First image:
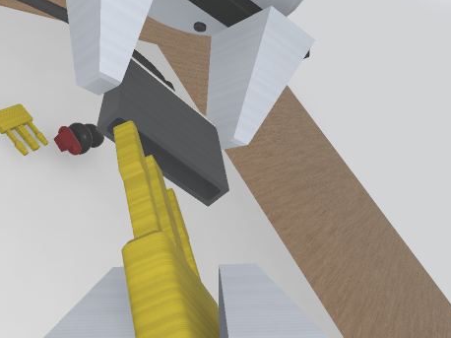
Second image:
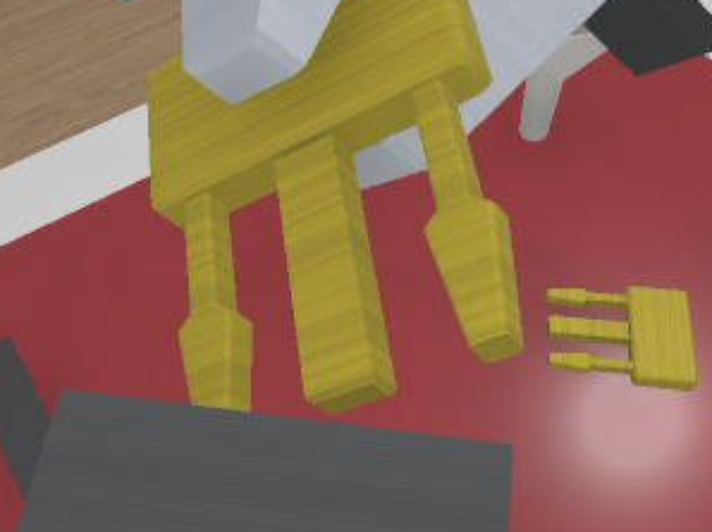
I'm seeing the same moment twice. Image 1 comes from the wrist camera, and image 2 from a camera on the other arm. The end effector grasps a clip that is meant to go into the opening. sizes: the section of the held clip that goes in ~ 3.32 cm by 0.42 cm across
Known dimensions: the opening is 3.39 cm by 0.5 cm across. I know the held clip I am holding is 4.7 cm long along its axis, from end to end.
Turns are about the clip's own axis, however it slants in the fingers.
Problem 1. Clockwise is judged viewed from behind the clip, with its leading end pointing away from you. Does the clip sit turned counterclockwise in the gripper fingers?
Yes
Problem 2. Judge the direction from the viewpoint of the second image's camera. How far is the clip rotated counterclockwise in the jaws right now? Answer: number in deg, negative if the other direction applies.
-15
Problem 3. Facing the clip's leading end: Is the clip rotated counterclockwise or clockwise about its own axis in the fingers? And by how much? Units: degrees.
Clockwise, 15°
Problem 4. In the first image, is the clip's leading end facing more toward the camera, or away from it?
Away
